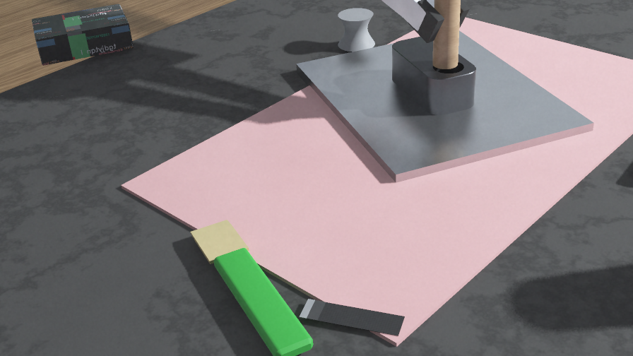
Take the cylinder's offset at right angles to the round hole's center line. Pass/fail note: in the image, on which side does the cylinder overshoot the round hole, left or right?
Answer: Left
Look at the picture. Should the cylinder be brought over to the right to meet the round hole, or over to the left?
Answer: right
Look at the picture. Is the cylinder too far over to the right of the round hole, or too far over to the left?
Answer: left
